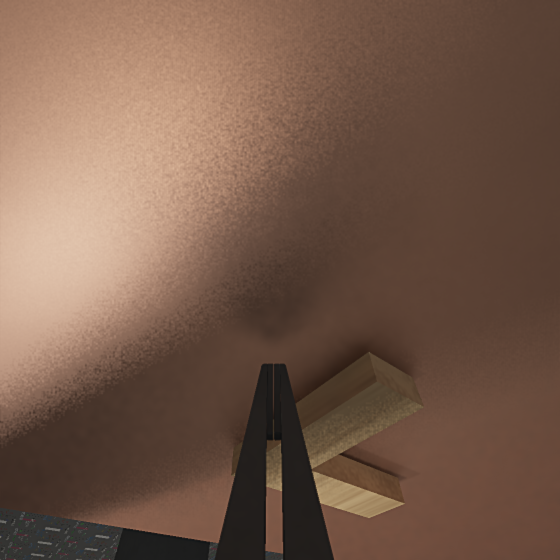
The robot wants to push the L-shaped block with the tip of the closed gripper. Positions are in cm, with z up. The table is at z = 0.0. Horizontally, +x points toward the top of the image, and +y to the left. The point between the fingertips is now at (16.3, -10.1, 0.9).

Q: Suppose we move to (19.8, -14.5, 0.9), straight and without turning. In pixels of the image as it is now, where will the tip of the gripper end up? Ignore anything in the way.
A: (405, 298)

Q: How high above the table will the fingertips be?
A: 0.9 cm

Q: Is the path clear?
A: Yes.

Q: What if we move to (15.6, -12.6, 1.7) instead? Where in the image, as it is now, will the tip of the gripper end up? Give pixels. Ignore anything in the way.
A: (336, 394)

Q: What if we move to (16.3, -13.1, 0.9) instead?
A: (348, 365)

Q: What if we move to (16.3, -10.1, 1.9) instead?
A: (273, 388)

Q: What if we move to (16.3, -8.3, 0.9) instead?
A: (226, 367)

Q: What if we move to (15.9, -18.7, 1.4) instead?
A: (492, 379)
